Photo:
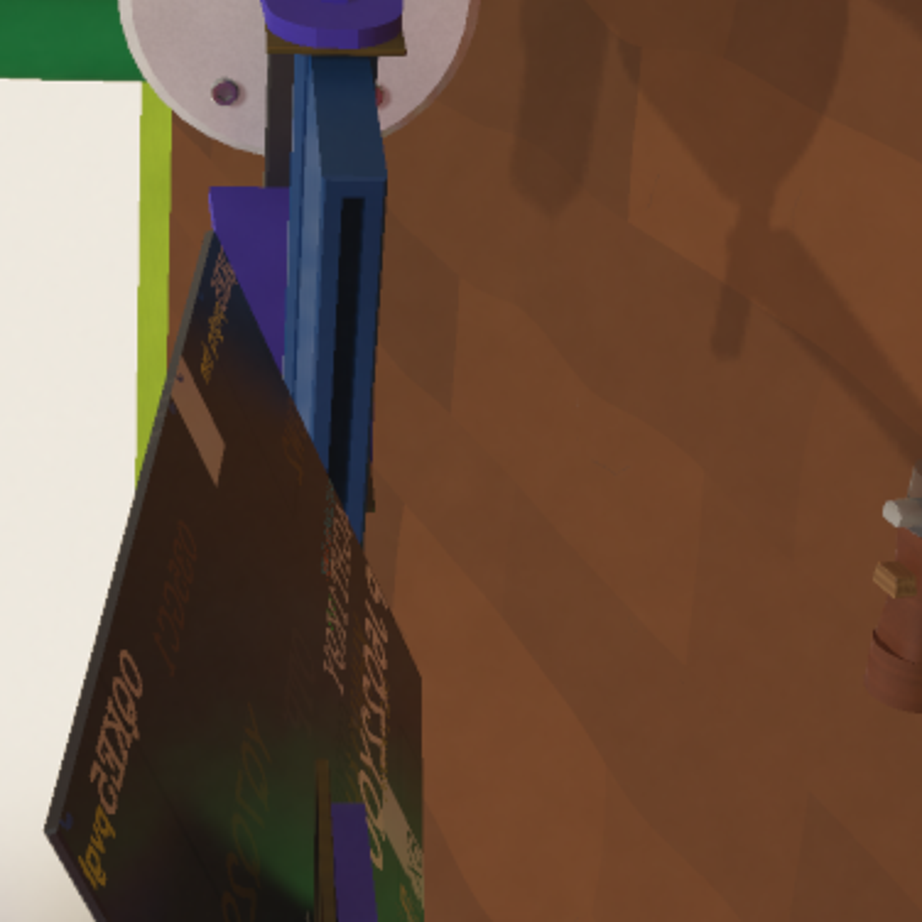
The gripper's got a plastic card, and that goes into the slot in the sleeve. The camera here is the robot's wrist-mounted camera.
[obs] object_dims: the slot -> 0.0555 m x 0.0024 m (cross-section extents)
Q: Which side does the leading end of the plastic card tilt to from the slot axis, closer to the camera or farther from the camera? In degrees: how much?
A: farther, 7 deg

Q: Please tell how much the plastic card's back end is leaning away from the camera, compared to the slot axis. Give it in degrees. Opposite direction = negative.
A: -7

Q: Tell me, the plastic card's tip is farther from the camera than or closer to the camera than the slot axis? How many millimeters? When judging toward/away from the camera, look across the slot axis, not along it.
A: closer, 6.3 mm

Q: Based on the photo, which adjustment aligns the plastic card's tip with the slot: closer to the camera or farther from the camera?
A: farther

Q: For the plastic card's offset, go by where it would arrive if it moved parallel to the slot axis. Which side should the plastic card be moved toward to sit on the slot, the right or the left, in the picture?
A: right

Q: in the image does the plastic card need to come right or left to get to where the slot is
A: right

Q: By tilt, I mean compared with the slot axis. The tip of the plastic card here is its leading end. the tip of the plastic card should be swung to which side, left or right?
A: left

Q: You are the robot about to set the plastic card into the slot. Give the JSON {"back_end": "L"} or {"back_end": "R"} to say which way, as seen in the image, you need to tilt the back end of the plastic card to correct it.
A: {"back_end": "R"}

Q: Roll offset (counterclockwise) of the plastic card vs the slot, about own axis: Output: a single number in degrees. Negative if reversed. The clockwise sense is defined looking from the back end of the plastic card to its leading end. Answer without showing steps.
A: 25
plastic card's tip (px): [319, 465]
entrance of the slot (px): [341, 425]
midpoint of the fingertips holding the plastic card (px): [263, 850]
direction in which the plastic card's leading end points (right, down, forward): [0.05, -0.41, 0.91]
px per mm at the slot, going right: 9.2
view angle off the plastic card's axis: 29 deg

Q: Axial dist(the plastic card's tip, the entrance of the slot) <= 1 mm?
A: no
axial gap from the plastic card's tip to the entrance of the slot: 16.2 mm
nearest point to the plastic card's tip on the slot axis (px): [348, 515]
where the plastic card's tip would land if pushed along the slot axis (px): [313, 378]
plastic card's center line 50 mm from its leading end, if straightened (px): [343, 842]
